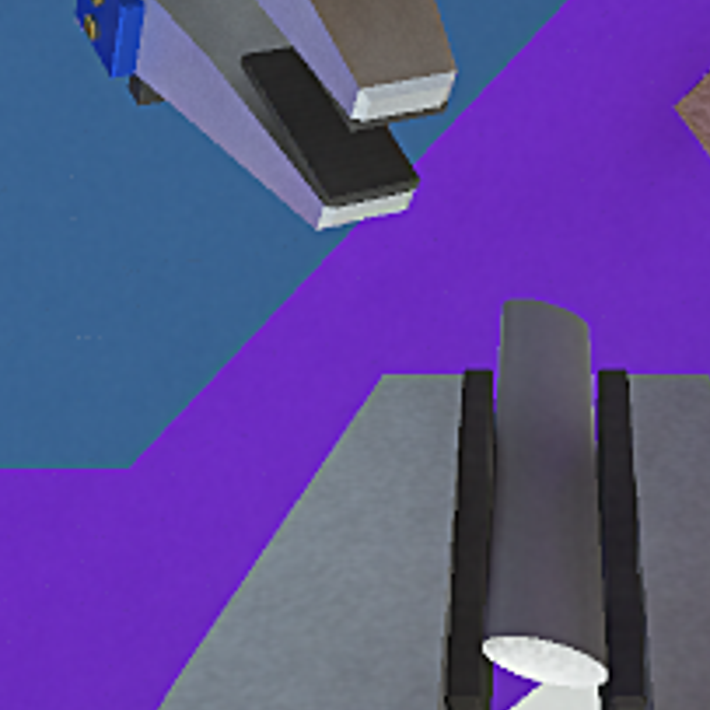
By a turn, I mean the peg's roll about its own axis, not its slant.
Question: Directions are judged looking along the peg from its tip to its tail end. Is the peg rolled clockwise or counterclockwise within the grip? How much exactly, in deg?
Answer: counterclockwise, 19°
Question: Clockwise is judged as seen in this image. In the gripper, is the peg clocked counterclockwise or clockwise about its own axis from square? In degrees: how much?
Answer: clockwise, 19°
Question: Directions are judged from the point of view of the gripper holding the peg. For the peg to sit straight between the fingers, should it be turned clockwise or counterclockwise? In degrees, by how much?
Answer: counterclockwise, 19°
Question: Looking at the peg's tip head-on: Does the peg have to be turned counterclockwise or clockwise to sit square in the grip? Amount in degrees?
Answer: clockwise, 19°
